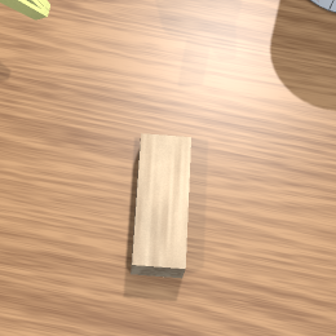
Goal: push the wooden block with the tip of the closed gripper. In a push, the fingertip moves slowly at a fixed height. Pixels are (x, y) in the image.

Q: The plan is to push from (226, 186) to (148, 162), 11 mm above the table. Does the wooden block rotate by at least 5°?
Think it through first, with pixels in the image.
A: In the image, it goes mostly left.
The center of mass is at (161, 204).
The push's line passes above the center of mass.
Pushing left, above the center of mass, turns it counterclockwise.
Answer: Yes.
